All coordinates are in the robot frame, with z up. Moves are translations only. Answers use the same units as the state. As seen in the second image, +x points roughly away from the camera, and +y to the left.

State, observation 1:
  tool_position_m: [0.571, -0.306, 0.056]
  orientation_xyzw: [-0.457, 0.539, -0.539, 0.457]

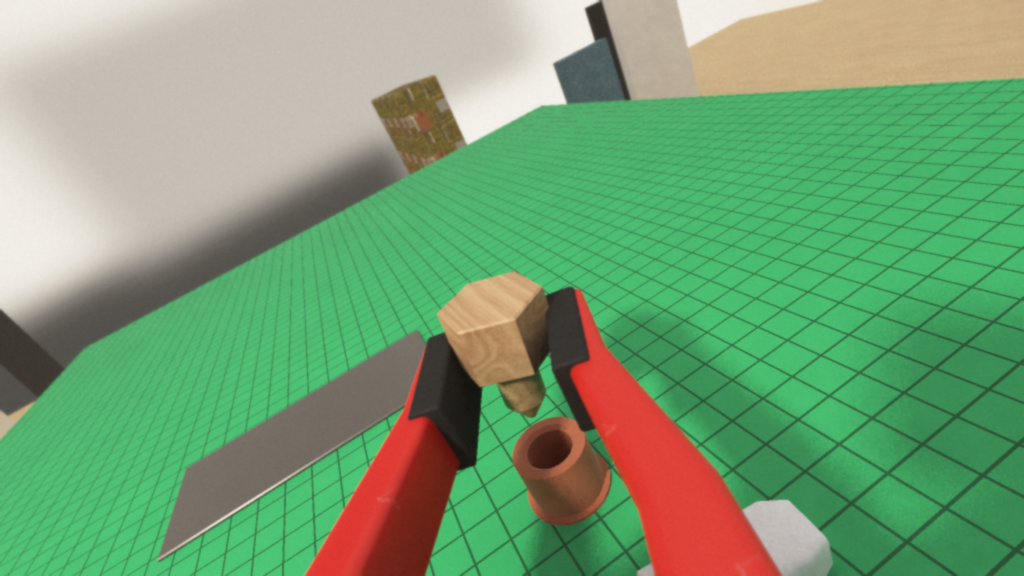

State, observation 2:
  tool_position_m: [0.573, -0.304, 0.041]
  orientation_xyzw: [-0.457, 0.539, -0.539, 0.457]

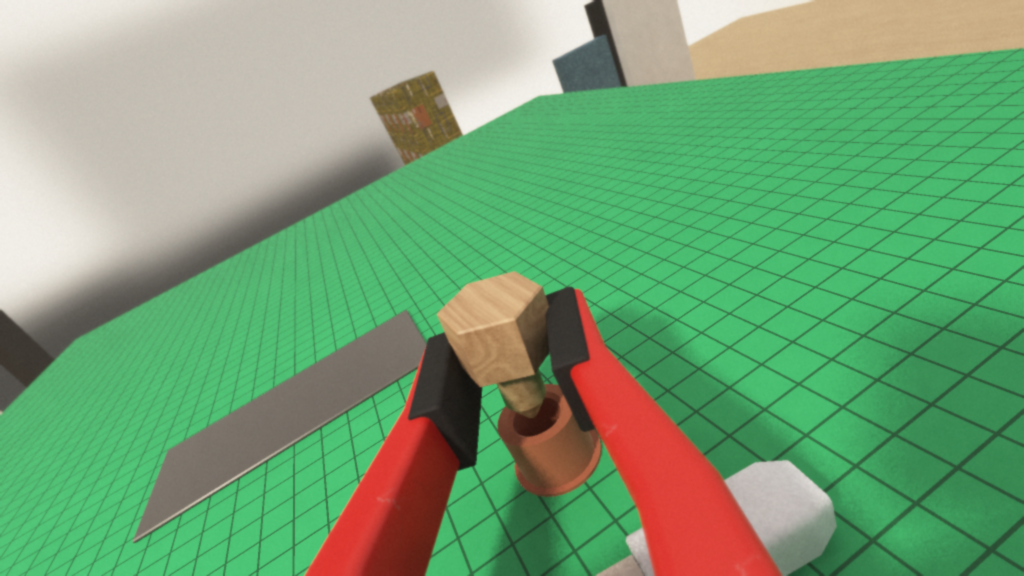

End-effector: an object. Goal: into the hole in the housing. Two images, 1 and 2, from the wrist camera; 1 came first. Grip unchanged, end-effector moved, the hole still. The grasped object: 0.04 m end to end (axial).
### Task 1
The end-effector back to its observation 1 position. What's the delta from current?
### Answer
[-0.002, -0.002, 0.015]
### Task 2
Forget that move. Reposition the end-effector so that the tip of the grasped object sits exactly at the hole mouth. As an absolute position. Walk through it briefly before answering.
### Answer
Now at [0.573, -0.304, 0.041]
Move by [0.000, -0.001, 0.000]
x: 0.573 + 0.000 = 0.573
y: -0.304 - 0.001 = -0.305
z: 0.041 + 0.000 = 0.041
So: [0.573, -0.305, 0.041]
